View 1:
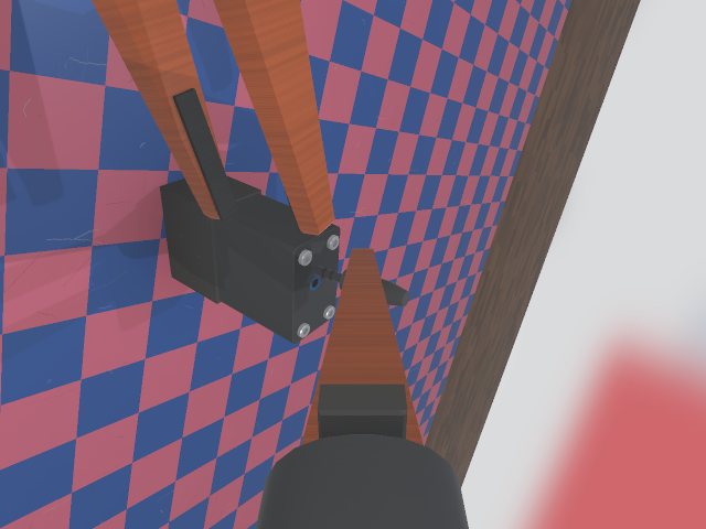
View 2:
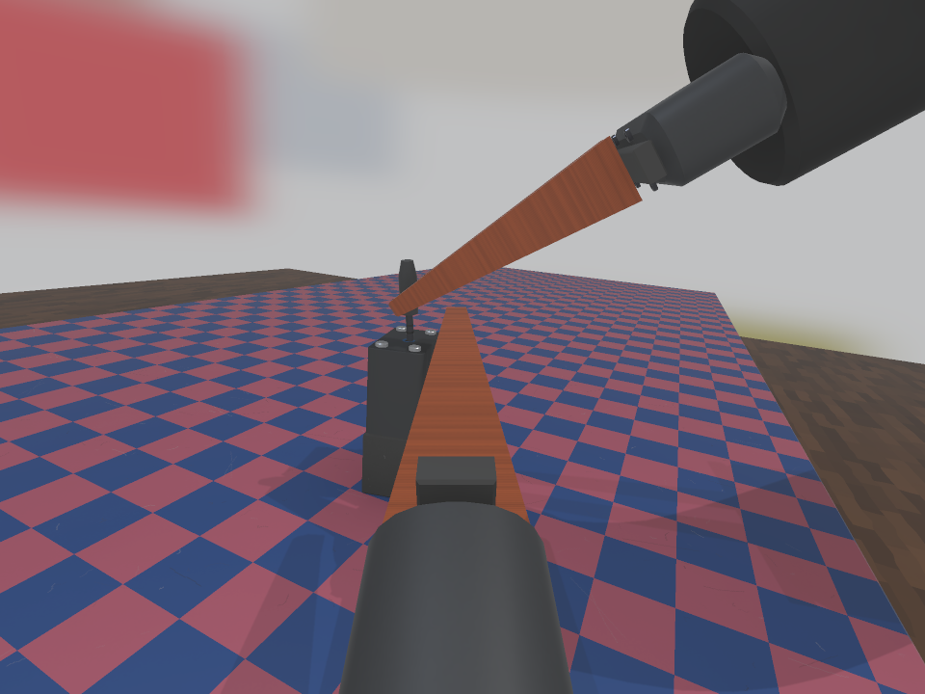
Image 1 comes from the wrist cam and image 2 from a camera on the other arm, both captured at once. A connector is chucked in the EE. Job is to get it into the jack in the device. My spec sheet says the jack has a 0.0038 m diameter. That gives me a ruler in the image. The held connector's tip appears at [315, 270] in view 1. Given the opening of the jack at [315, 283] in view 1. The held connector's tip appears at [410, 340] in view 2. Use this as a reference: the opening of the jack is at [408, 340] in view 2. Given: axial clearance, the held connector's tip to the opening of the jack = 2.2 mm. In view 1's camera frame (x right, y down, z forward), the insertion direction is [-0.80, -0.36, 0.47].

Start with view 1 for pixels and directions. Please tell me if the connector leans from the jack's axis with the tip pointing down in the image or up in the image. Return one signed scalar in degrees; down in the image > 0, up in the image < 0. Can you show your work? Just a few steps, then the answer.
Tip at [315, 270]
30 mm back along its center line: [383, 291]
If it were straight, that would be at [380, 301]
The difference has a component of 10.0 px up in the image
At about 2.85 px/mm, that's 10.0 / 2.85 = 3.5 mm
Its rear end leans asin(3.5 / 30) = 7° that way, so its tip points down in the image
Final answer: 7
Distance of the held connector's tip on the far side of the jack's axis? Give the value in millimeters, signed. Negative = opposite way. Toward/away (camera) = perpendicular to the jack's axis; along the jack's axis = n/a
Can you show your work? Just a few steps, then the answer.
View 1: tip at [315, 270], jack at [315, 283]
View 2: tip at [410, 340], jack at [408, 340]
Let g be the gap along the axis, d the offset away from view 1's camera, and s the offset downward in view 1
s ≈ -4.5 mm
In view 1 it looks -2.2 mm out along the axis: 0.85 g + 0.53 d + 0.01 s = -2.2
In view 2 it looks 0.8 mm across the axis (right is positive): -0.58 d + 0.81 s = 0.8
Solving: g = 2.2 mm, d = -7.7 mm
Final answer: -7.7
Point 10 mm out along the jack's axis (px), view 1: [335, 292]
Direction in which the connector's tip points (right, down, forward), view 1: [-0.84, -0.25, 0.48]
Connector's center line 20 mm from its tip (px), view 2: [408, 300]
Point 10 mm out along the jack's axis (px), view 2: [409, 321]
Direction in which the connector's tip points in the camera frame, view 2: [0.00, 0.94, 0.35]
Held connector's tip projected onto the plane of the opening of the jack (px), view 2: [410, 345]
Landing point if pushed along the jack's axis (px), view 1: [310, 267]
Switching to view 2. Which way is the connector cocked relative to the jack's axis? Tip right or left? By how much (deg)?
5° right
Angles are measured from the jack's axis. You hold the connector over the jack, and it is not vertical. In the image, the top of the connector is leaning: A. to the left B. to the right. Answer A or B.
A
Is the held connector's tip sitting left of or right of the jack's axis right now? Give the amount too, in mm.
0.9 mm right
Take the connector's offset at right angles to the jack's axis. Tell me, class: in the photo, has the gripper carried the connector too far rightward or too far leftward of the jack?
It has carried it too far rightward.
